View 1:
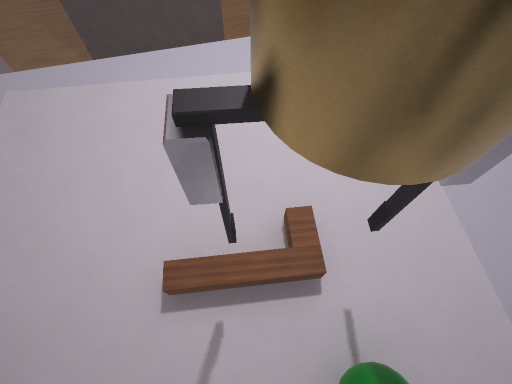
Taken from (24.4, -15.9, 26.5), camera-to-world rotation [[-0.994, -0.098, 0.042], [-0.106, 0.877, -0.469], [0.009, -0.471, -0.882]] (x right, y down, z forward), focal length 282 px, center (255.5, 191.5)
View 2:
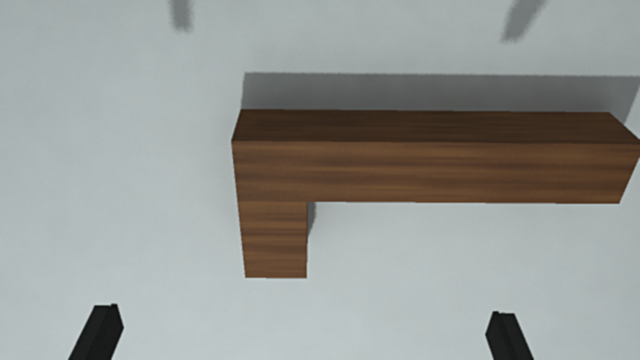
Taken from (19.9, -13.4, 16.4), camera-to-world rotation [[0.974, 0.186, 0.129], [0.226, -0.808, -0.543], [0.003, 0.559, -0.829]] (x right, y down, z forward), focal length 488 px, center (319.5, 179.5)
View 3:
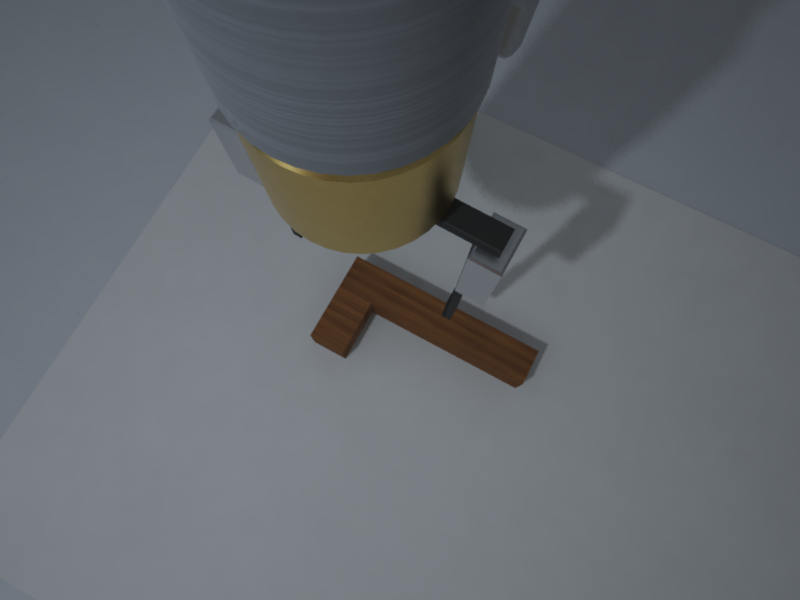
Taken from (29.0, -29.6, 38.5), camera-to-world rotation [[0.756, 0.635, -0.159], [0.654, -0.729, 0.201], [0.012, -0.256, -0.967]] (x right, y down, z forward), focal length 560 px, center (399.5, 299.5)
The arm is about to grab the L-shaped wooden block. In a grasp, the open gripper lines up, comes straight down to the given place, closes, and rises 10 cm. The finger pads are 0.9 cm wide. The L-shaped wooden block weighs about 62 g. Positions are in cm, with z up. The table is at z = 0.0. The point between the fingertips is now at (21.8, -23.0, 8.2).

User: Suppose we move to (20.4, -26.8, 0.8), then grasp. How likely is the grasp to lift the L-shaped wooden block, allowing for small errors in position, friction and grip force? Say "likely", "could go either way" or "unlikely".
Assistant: likely

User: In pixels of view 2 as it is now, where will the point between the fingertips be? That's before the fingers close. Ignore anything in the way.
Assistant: (257, 234)

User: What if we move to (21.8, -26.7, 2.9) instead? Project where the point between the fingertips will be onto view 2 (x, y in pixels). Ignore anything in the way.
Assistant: (288, 273)

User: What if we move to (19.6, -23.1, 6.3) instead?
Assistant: (231, 257)

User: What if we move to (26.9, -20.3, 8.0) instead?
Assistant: (542, 271)

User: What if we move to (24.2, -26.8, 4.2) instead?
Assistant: (350, 310)

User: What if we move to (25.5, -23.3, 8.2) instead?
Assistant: (440, 347)
